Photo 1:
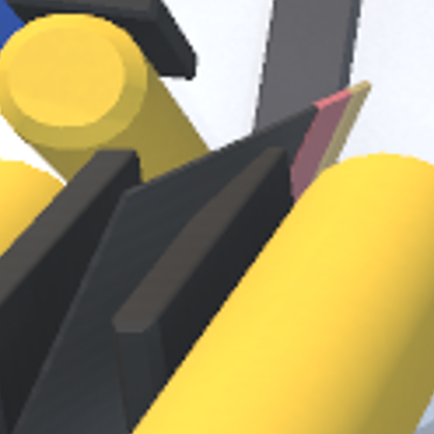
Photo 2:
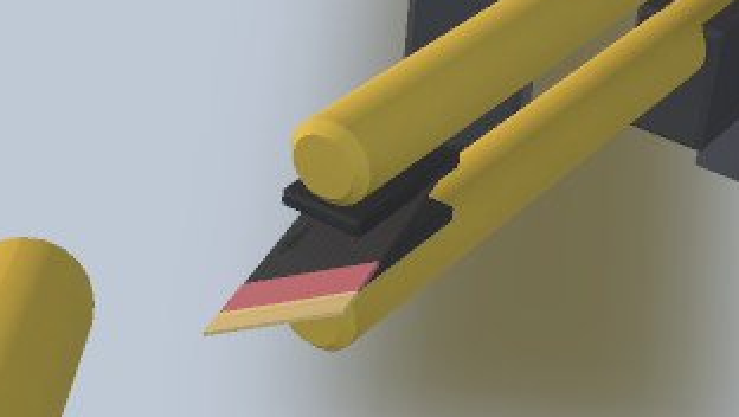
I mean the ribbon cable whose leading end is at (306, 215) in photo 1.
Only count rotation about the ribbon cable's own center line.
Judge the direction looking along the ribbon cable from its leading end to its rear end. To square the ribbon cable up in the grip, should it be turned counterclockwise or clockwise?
clockwise
